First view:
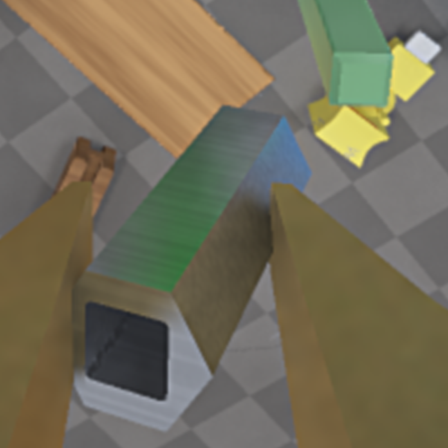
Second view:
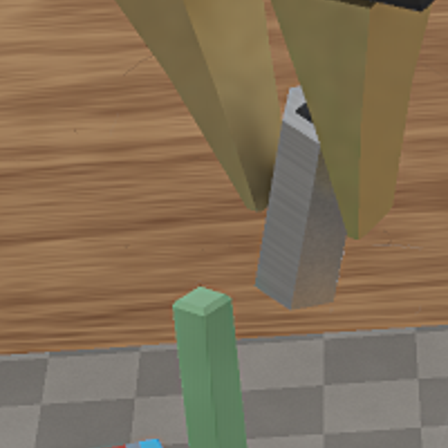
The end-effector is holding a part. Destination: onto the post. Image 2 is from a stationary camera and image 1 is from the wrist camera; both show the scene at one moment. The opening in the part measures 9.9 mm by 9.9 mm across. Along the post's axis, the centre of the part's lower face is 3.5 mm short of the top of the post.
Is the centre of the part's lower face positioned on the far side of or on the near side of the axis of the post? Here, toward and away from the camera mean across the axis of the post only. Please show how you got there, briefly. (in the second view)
The second view: leading end at (297, 279), post at (201, 297)
The first view: leading end at (250, 159), post at (362, 83)
Let g be the gap along the axis, d the offset away from the second view's camera, and s the offset to the right in the second view
s ≈ 20.8 mm
In the second view it looks 1.6 mm out along the axis: 0.88 g + 0.47 d - 0.01 s = 1.6
In the first view it looks 5.3 mm out along the axis: 0.51 g + 0.81 d + 0.28 s = 5.3
Solving: g = 3.6 mm, d = -2.9 mm
Answer: near side
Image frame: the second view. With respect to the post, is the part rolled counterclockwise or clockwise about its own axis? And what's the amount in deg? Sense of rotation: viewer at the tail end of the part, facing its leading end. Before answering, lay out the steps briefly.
Across its leading end, its midline runs from (264, 256) to (331, 301)
Matched to the post, that would run from (264, 256) to (330, 301)
So it's rolled about 1° counterclockwise
Answer: 1 deg counterclockwise
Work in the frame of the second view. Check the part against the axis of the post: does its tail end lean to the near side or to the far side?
near side
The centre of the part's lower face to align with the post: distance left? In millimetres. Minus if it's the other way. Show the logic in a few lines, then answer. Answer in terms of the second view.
Leading end at (297, 279), post at (201, 297)
Gap along the axis ≈ 3.5 mm
Pushed straight on, it lands at (298, 293)
Its miss has a component of 97.0 px right
Scale that way ≈ 4.66 px/mm
Offset = 97.0 / 4.66 = 20.8 mm
Answer: 20.8
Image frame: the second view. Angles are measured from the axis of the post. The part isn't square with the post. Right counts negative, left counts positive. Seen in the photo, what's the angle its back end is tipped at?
-11°
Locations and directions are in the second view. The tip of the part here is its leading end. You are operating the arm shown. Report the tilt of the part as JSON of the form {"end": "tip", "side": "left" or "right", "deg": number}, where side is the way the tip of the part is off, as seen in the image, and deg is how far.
{"end": "tip", "side": "left", "deg": 11}
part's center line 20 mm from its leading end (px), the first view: (210, 221)
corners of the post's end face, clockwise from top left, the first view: (339, 60), (390, 62), (385, 106), (335, 105)
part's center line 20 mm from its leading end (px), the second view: (309, 212)
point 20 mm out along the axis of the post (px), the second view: (192, 214)
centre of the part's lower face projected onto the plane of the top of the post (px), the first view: (249, 147)
